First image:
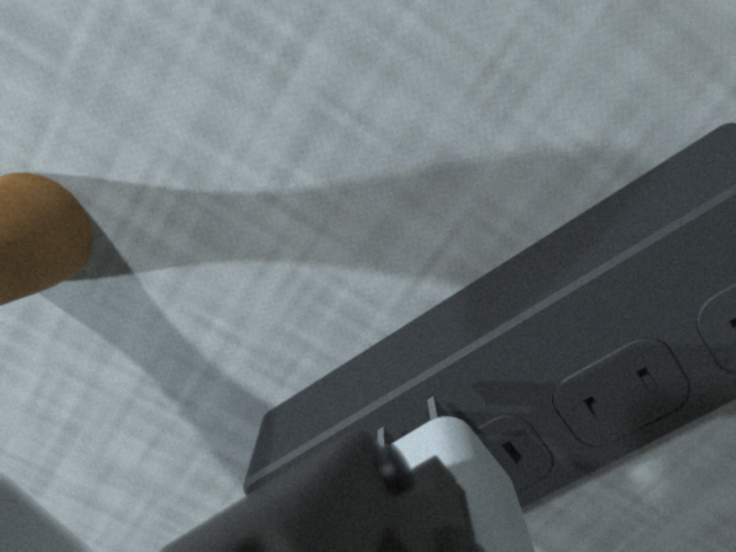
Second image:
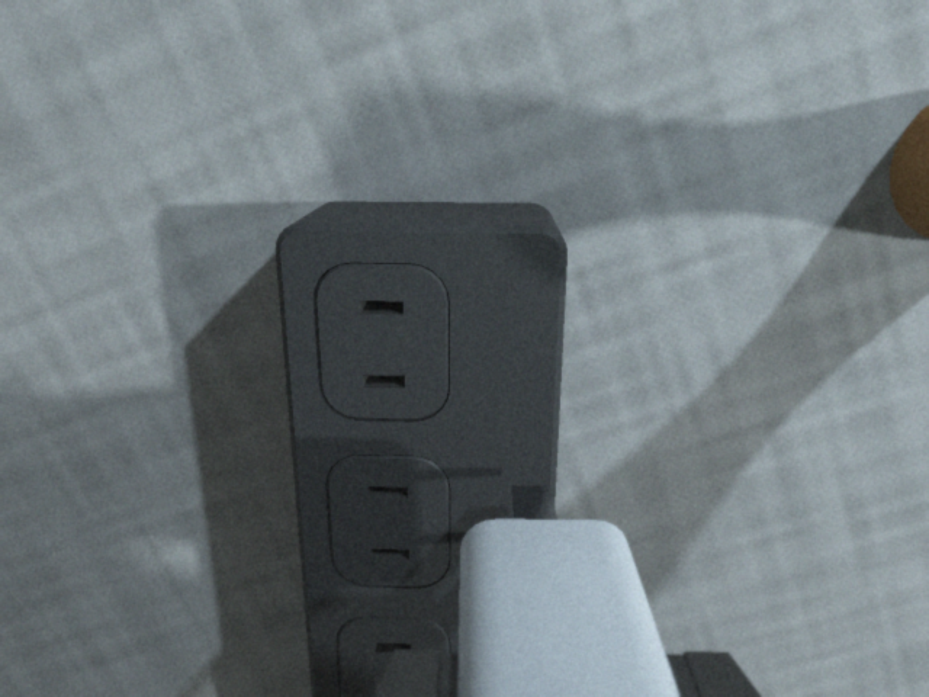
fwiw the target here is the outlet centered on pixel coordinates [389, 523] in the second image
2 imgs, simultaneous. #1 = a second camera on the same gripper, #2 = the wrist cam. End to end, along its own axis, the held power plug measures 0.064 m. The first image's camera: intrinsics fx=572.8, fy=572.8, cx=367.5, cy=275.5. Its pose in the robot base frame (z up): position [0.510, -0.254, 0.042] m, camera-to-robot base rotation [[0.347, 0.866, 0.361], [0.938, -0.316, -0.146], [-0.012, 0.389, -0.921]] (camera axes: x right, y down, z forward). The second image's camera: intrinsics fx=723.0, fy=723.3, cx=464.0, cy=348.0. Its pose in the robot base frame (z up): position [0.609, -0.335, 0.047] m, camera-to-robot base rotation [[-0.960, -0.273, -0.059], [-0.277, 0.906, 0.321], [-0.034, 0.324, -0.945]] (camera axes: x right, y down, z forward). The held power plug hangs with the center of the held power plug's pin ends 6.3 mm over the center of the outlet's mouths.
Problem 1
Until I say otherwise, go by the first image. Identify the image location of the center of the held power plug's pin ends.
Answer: x=413, y=422

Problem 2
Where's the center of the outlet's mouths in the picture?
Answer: x=489, y=465

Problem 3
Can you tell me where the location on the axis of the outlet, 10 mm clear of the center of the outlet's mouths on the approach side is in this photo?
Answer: x=497, y=497

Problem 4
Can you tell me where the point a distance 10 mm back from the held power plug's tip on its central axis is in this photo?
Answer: x=417, y=453

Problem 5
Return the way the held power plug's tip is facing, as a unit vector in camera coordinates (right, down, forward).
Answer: [0.01, -0.35, 0.94]

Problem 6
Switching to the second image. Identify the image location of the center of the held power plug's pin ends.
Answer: x=529, y=521

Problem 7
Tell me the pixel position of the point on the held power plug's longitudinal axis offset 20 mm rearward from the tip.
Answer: x=540, y=603

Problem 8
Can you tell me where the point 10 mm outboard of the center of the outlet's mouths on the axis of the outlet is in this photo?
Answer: x=380, y=557

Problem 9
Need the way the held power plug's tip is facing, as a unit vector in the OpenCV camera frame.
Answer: [0.01, -0.35, 0.94]

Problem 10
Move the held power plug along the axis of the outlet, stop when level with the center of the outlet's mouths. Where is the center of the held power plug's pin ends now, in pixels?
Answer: x=527, y=501

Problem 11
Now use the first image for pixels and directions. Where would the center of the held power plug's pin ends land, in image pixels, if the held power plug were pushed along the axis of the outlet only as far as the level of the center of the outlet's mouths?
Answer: x=411, y=404

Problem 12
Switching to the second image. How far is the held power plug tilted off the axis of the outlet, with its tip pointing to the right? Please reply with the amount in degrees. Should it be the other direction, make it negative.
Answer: -2

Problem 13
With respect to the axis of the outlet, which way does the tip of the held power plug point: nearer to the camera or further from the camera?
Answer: nearer

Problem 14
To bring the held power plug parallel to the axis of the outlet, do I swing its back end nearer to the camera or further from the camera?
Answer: nearer

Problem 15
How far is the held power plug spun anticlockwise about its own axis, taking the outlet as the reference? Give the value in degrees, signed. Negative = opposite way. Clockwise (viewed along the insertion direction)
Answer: 0

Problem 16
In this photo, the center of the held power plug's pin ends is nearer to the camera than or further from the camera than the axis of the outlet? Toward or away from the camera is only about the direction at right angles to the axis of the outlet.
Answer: nearer

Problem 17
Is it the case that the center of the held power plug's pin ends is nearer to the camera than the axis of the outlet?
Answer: yes

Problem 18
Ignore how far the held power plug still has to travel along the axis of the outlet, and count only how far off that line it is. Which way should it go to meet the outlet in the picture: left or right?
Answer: Left

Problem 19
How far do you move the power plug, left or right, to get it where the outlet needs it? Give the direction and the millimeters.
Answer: 24.1 mm left
